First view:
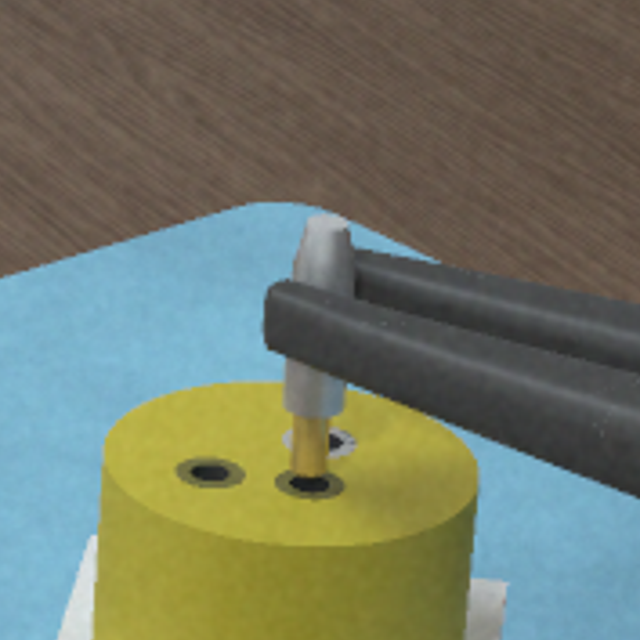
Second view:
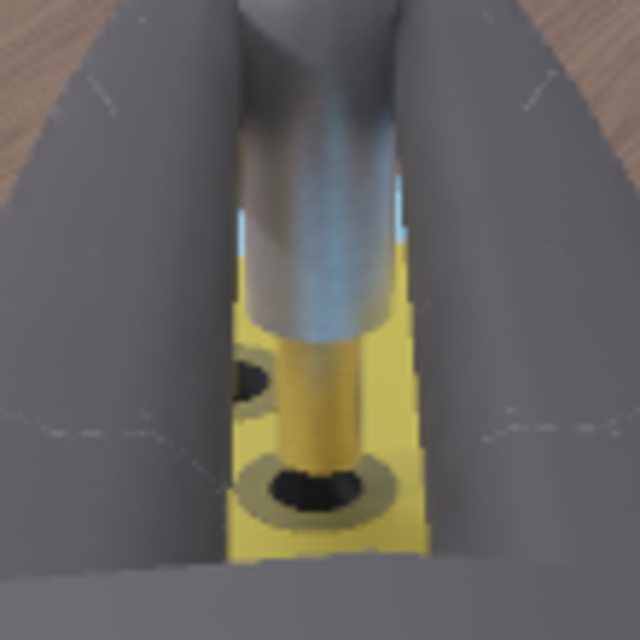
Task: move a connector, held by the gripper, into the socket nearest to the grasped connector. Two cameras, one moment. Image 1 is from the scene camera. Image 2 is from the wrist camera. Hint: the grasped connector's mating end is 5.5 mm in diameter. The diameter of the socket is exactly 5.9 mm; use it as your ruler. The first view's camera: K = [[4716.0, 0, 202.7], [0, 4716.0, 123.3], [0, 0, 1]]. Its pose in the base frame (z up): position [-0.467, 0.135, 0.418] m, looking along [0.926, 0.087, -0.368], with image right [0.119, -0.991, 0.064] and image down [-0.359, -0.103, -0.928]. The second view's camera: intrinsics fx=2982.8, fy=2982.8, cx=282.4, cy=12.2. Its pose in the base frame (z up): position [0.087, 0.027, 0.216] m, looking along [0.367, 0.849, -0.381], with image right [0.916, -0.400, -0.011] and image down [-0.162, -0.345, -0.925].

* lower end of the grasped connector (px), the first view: (307, 473)
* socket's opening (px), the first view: (309, 484)
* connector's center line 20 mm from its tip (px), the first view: (317, 348)
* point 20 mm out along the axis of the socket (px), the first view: (319, 359)
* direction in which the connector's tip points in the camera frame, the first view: [-0.06, 0.93, 0.37]
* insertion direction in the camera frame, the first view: [-0.06, 0.93, 0.37]
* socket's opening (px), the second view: (316, 487)
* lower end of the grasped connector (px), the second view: (320, 462)
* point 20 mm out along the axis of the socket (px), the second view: (314, 199)
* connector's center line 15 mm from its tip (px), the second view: (318, 247)
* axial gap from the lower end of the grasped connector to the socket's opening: 1.5 mm
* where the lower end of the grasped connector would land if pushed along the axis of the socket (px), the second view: (320, 482)
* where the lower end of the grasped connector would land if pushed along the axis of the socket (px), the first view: (307, 482)

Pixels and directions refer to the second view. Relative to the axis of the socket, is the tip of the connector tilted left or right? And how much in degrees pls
0 degrees

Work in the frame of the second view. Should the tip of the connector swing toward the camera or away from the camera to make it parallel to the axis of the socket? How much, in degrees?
0 degrees
